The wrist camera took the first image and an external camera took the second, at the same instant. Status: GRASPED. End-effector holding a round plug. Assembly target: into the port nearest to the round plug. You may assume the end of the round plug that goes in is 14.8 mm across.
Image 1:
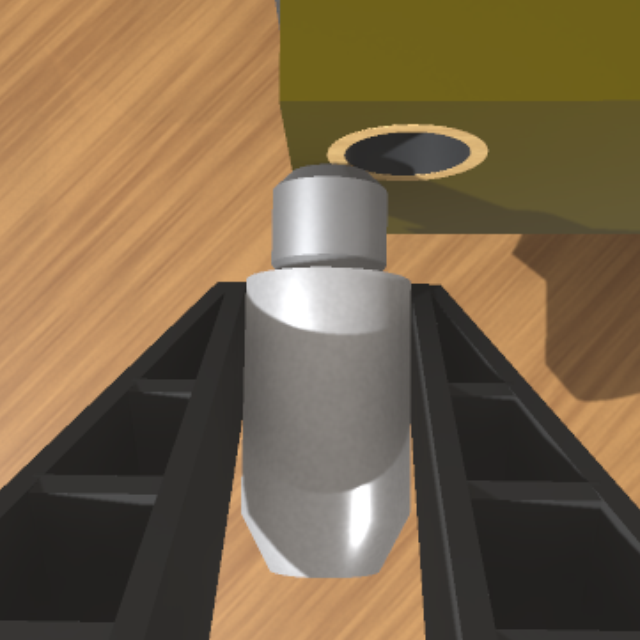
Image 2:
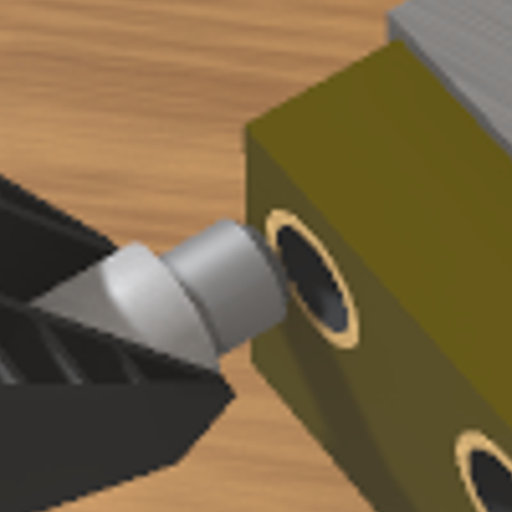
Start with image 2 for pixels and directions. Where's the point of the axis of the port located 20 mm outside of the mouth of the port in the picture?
x=177, y=359

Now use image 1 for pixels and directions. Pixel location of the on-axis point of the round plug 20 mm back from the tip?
x=328, y=329

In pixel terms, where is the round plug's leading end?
x=330, y=176

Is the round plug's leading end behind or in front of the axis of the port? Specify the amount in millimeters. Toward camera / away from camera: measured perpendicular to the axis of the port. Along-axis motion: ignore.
7 mm behind

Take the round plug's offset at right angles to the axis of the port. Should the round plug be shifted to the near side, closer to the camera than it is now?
Yes

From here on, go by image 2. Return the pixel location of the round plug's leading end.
x=266, y=261

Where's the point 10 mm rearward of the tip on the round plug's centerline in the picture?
x=200, y=300

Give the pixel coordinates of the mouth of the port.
x=312, y=279

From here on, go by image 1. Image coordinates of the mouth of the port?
x=407, y=154

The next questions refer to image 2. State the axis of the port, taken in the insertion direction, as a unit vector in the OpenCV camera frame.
[0.80, -0.47, 0.38]

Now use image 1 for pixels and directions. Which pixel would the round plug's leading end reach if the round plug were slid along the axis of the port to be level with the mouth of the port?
x=330, y=173

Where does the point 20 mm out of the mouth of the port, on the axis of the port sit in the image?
x=408, y=316

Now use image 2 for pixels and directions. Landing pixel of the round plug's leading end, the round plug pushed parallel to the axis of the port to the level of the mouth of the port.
x=269, y=259

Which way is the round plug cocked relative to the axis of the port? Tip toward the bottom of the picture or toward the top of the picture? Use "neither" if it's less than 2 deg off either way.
neither
